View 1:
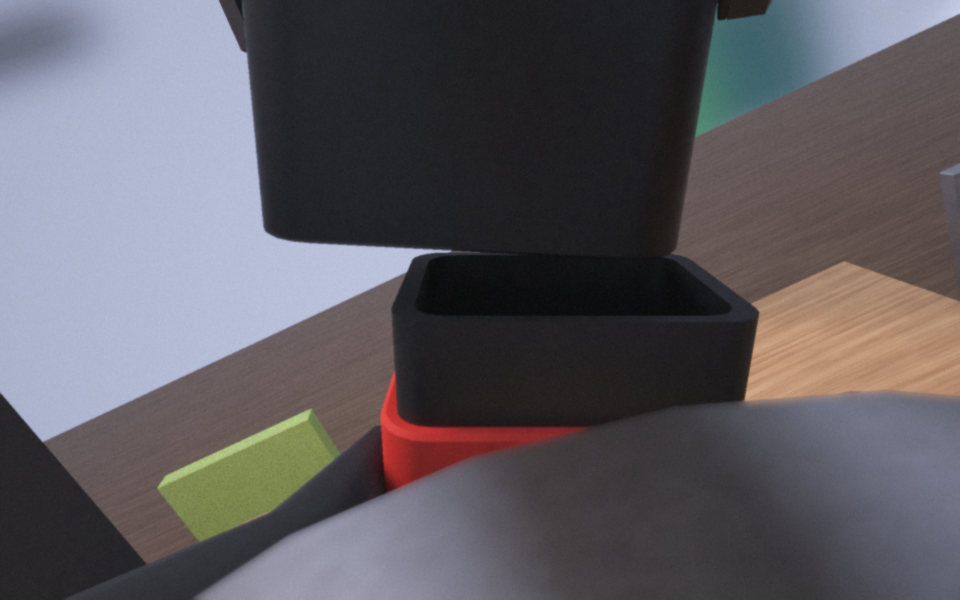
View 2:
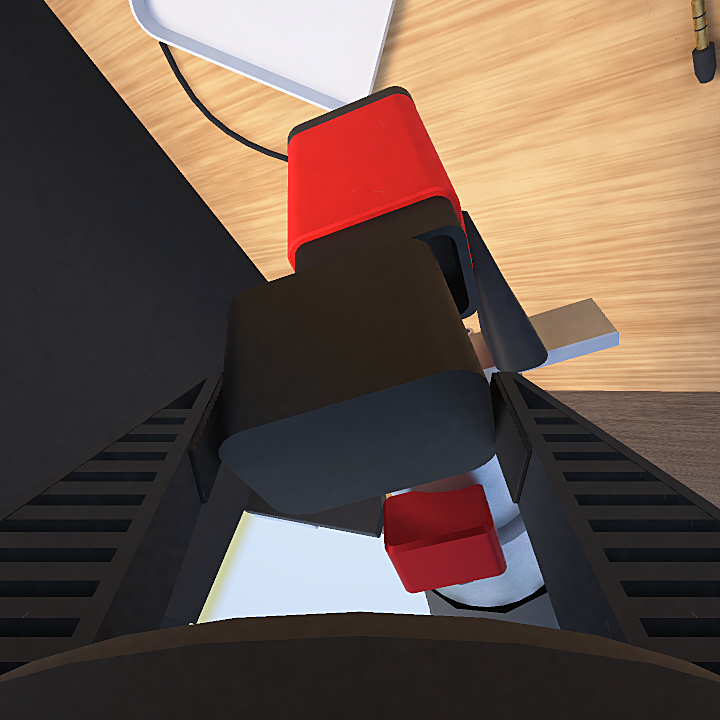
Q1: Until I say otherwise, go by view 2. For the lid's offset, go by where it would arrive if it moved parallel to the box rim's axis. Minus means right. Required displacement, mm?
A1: -11.2 mm
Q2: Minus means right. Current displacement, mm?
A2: 11.2 mm
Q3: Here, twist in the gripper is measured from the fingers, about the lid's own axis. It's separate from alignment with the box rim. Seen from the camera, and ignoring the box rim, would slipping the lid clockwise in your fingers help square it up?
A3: Yes
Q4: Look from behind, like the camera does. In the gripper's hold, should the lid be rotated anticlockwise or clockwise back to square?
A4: It should be rotated clockwise by 16 degrees.
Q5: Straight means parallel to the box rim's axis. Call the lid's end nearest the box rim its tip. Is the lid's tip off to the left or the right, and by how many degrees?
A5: The left, 3°
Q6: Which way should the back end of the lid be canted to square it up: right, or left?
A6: It should be canted left.
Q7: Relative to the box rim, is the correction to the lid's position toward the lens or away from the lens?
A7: Away from the lens
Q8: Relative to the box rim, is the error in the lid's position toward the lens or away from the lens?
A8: Toward the lens
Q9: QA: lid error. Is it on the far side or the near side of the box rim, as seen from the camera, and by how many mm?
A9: Near side, 1.8 mm
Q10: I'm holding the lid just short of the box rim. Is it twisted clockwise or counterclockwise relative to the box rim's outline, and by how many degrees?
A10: Clockwise, 3 degrees.
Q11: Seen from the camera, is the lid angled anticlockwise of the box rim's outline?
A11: No
